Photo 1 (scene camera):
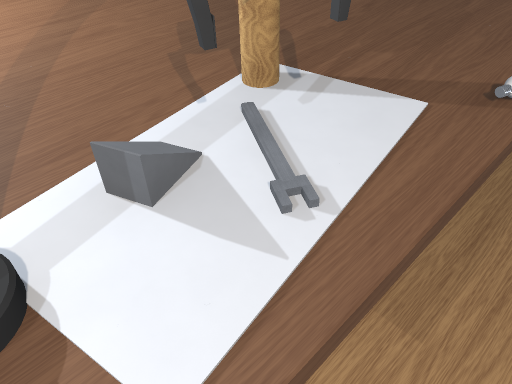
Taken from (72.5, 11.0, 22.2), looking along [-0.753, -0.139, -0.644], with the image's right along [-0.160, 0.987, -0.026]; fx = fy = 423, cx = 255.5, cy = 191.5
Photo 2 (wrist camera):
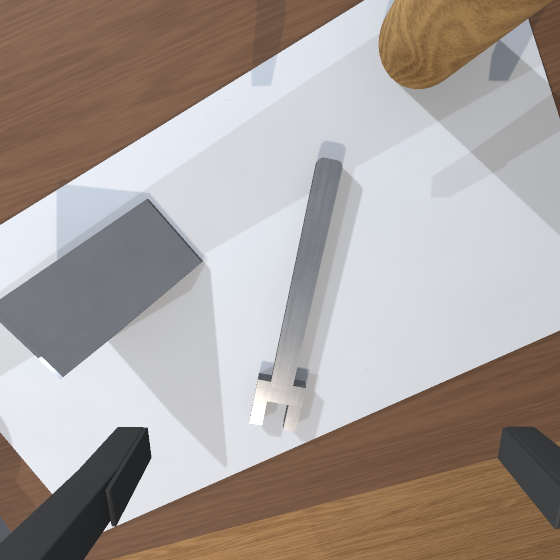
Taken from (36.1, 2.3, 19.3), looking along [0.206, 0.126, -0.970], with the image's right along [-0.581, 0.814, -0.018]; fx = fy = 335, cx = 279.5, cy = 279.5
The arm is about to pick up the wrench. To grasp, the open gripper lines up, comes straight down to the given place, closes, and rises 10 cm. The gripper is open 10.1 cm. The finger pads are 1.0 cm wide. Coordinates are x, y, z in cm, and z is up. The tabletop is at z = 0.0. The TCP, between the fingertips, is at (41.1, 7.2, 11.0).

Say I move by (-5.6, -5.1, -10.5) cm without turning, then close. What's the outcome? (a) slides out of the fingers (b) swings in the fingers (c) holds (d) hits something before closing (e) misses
c

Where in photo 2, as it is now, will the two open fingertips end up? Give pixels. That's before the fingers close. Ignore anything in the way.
(198, 186) and (384, 184)

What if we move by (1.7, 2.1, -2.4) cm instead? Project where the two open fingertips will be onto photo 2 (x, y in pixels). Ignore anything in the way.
(201, 457) and (470, 457)

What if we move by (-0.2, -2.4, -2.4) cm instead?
(120, 355) and (408, 354)

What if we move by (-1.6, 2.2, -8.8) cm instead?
(262, 328) and (449, 327)

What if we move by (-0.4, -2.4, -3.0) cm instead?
(130, 342) and (407, 341)

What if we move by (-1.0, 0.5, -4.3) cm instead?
(212, 357) and (459, 356)
